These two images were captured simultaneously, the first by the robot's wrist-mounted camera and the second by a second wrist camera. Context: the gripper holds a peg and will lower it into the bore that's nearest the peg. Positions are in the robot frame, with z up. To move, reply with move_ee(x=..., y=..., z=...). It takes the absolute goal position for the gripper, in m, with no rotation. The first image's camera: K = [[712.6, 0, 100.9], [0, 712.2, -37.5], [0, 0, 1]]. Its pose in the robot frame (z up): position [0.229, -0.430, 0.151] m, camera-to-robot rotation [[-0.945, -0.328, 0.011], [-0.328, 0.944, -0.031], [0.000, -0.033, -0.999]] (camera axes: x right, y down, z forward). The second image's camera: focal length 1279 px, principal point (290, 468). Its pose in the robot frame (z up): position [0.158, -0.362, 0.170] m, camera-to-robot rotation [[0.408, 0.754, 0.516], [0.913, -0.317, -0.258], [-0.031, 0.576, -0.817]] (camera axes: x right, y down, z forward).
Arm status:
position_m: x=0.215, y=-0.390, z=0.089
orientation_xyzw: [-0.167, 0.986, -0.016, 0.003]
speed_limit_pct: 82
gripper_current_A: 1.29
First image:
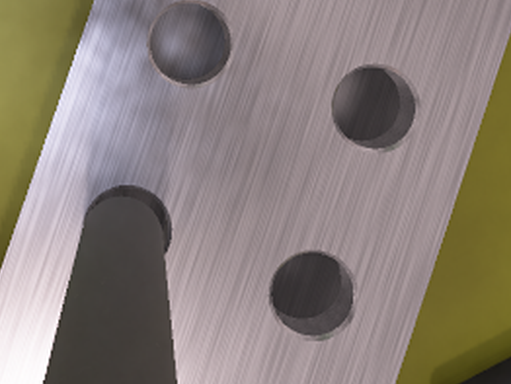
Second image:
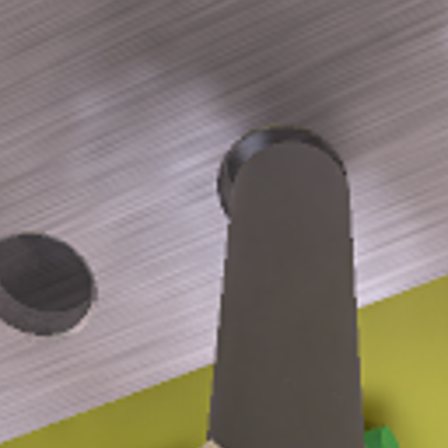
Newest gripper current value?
1.29 A
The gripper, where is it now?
x=0.215, y=-0.390, z=0.089
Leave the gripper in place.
move_ee(x=0.215, y=-0.390, z=0.089)
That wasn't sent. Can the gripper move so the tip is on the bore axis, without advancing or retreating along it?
move_ee(x=0.214, y=-0.391, z=0.089)
